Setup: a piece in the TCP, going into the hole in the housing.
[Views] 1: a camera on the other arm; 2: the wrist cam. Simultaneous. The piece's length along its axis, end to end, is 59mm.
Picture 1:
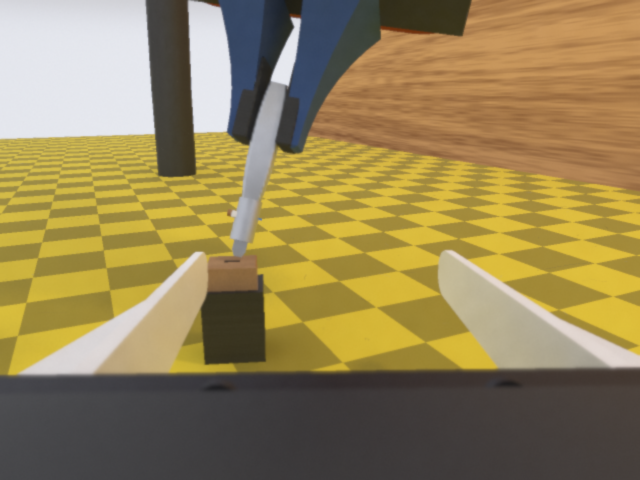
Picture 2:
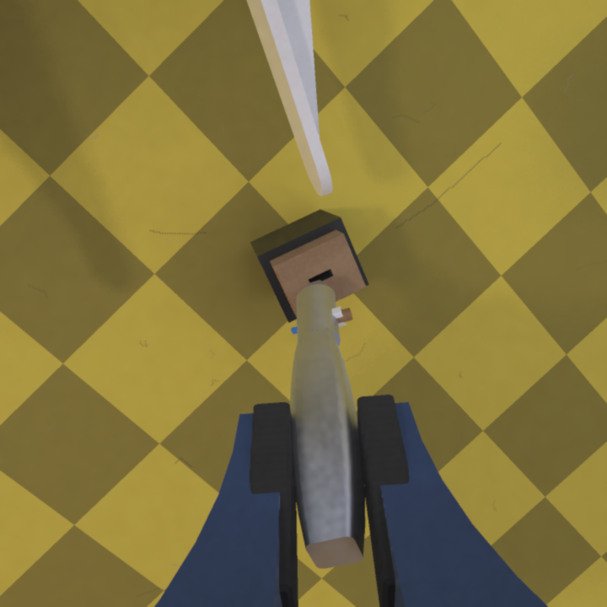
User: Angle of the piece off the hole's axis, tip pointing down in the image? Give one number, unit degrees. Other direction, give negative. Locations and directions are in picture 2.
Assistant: -23
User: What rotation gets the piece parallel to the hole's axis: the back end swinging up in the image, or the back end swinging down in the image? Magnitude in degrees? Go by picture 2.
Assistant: 23 degrees up
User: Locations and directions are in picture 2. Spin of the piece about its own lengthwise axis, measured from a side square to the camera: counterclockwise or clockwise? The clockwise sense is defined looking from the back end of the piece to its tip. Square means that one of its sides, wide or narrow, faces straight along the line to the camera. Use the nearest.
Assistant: Counterclockwise
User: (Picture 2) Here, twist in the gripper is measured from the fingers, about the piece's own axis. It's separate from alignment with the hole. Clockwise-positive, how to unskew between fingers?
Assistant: +14°
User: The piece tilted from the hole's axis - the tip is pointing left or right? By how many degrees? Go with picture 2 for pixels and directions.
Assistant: 7 degrees right
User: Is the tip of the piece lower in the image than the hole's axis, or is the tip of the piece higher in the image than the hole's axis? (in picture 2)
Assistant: Lower
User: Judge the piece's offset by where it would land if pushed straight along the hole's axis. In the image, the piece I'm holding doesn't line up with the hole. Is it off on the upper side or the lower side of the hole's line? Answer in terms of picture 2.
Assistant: lower
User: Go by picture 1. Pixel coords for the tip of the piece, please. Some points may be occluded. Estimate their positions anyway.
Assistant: (237, 256)
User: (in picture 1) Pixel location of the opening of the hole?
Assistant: (232, 261)
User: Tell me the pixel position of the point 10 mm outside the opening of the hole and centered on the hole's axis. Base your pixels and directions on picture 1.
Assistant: (230, 232)
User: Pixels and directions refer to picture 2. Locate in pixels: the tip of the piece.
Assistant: (314, 282)
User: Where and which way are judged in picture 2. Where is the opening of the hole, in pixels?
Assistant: (320, 277)
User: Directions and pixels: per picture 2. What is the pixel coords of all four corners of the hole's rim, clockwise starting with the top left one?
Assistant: (308, 279), (330, 269), (333, 275), (311, 286)
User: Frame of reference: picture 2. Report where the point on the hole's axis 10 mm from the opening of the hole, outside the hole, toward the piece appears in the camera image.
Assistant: (330, 287)
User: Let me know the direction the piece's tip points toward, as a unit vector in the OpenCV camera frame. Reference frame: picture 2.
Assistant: [-0.03, -0.59, 0.80]
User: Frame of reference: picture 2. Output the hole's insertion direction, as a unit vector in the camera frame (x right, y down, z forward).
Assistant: [-0.15, -0.24, 0.96]
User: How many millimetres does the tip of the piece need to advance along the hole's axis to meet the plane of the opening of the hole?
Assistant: 1.6 mm
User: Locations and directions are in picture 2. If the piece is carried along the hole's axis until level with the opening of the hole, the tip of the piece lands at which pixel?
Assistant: (313, 281)
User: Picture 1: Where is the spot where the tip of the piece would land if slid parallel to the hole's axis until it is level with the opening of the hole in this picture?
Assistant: (237, 261)
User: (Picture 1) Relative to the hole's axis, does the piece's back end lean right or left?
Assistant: Right
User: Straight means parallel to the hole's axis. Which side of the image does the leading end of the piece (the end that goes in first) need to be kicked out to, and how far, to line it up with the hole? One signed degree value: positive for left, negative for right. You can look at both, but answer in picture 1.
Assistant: -16°
